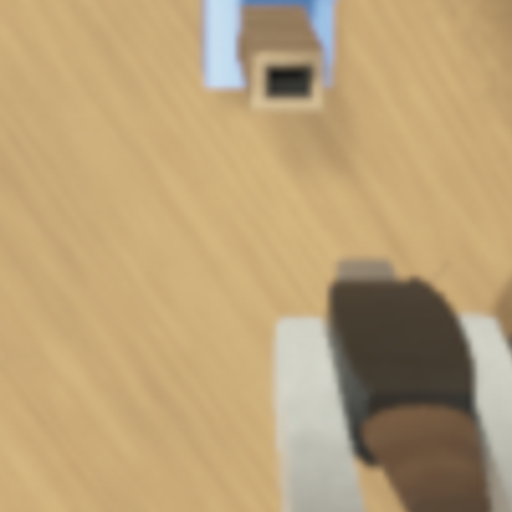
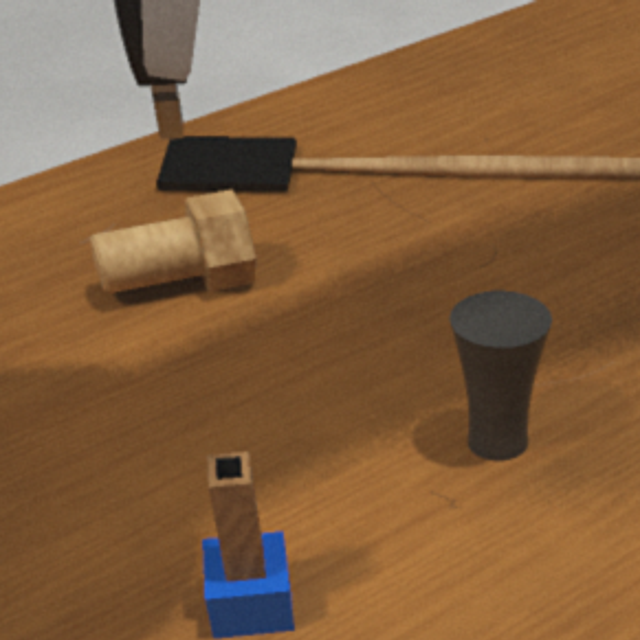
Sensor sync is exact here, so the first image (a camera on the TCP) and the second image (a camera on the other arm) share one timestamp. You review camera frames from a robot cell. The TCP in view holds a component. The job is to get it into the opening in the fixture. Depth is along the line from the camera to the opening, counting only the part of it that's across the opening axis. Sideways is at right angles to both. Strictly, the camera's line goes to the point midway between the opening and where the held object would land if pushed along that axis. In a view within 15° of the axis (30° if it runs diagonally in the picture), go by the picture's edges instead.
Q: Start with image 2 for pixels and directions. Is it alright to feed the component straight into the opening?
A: Yes. It's lined up and straight, so guide it straight in.

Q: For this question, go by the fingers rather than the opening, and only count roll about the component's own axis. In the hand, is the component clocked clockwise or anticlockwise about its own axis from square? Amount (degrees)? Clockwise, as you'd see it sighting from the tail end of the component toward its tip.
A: Unclear from this view: probably between 12° clockwise and 17° anticlockwise. I'd look again from closer, or from another side.

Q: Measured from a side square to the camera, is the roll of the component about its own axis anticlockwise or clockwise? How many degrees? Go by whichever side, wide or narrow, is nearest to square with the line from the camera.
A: Can't tell exactly from this view: somewhere between 10° clockwise and 20° anticlockwise. I'd look again from closer, or from another side.
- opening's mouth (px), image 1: (288, 81)
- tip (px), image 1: (361, 275)
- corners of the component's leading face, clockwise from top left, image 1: (334, 259), (389, 258), (387, 292), (333, 293)
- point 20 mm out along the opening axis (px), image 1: (306, 128)
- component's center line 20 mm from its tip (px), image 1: (394, 364)
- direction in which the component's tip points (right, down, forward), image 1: [0.00, -0.39, 0.92]
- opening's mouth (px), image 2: (228, 467)
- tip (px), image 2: (171, 131)
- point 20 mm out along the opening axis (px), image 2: (214, 380)
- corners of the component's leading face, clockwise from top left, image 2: (159, 123), (183, 122), (184, 138), (159, 139)
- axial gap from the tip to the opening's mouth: 66 mm
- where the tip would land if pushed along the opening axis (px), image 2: (228, 467)
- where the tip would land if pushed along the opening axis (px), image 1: (288, 81)
